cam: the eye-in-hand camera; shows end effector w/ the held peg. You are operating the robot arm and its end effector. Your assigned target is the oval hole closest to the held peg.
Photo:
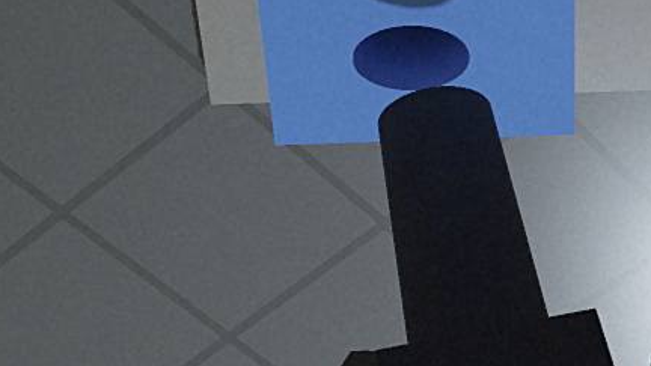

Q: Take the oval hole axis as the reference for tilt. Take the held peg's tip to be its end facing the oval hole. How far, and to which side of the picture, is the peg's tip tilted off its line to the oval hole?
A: 9° to the left

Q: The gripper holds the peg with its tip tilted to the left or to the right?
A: The tip is tilted to the left.

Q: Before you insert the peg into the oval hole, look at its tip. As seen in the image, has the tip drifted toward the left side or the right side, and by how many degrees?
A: The left side, 9 degrees

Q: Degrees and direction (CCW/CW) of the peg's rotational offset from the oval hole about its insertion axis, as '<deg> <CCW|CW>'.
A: 2 CCW

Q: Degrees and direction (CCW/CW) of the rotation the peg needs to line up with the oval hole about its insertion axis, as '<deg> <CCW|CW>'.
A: 2 CW

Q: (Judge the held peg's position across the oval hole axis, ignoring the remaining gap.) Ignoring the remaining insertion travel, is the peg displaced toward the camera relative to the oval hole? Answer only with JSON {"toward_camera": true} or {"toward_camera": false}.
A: {"toward_camera": false}

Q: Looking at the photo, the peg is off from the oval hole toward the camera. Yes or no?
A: No

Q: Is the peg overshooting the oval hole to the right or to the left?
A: right
